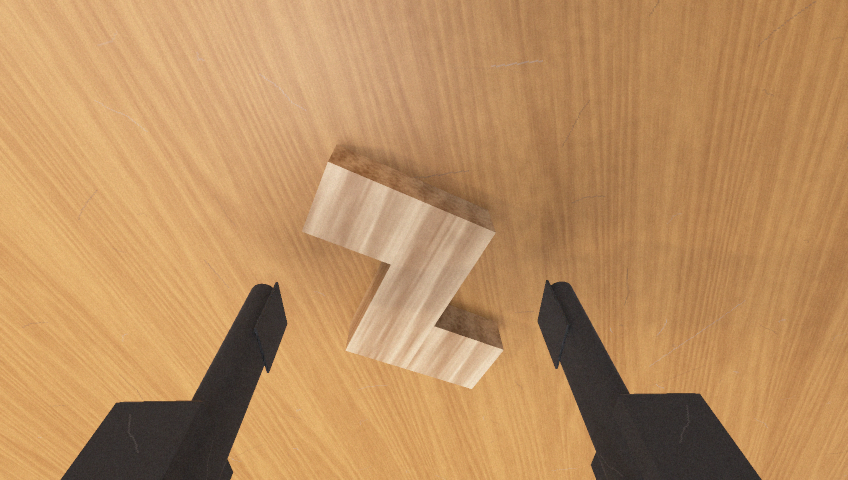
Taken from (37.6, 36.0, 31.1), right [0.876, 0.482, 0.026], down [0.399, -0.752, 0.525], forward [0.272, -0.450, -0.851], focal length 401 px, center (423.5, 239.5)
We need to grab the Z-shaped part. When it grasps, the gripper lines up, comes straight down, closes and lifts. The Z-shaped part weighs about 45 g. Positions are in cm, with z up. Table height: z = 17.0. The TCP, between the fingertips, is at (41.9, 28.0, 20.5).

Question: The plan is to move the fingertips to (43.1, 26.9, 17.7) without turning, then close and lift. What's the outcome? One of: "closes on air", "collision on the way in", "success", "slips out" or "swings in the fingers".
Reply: success

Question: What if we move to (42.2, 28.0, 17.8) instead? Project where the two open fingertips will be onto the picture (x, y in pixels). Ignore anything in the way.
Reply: (309, 261) and (529, 260)

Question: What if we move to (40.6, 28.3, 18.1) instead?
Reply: (269, 244) and (502, 243)

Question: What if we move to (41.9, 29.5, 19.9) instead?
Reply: (302, 262) and (563, 260)

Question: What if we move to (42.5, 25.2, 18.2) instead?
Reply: (289, 316) and (497, 314)
